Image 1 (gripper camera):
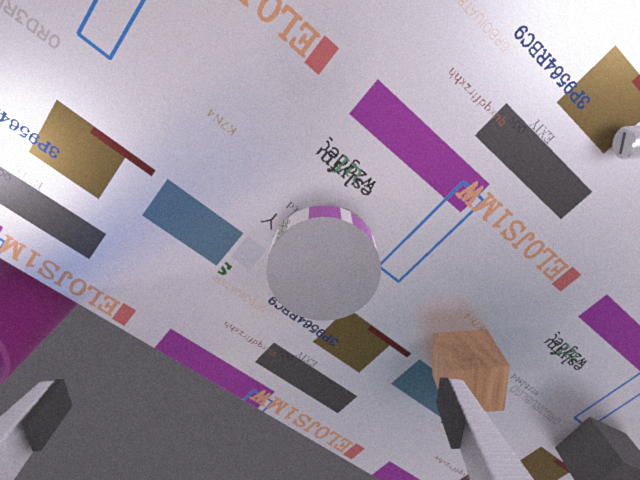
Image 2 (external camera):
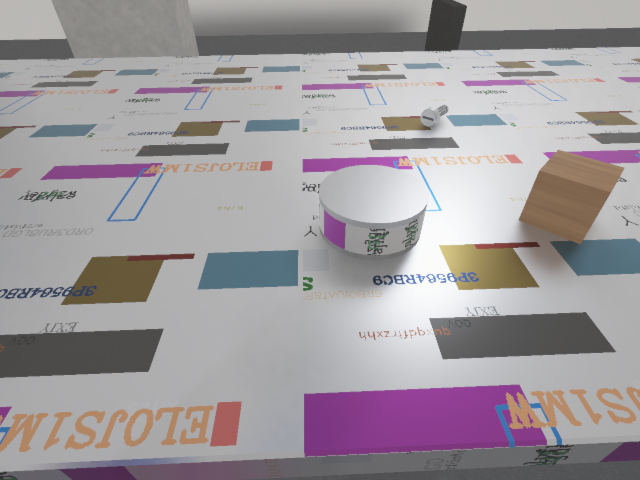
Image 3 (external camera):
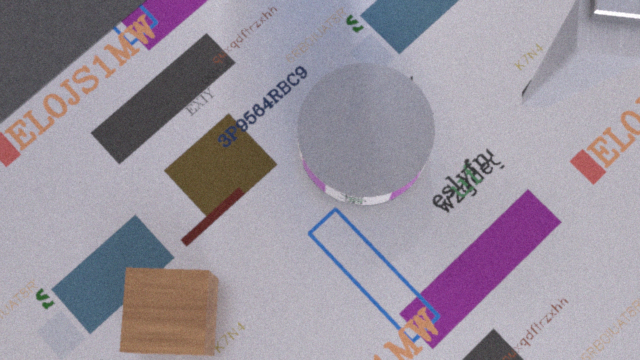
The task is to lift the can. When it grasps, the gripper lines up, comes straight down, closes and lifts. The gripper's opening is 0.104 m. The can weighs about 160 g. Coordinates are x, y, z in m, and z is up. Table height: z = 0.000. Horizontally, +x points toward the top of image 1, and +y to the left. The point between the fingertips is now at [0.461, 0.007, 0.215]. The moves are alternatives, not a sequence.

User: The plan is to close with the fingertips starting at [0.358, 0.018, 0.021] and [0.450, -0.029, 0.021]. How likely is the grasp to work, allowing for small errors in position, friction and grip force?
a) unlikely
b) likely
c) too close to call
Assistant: b

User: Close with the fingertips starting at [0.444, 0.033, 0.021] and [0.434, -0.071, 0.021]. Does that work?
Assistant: No.

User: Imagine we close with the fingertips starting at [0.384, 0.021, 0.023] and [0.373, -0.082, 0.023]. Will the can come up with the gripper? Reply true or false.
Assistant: false

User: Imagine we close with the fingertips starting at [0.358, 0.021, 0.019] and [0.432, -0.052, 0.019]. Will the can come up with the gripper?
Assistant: Yes.

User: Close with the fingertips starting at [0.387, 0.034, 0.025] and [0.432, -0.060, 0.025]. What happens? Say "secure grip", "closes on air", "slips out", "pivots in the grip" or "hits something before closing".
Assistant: secure grip

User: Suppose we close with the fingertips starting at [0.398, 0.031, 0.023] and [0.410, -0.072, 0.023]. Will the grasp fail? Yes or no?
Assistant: No

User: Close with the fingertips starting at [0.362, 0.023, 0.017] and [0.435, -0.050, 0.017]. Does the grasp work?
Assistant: Yes.

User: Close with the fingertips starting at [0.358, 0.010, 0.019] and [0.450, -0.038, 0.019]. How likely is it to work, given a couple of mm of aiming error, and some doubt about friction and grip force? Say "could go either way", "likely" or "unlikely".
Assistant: likely

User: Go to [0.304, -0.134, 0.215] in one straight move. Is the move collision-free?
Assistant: Yes
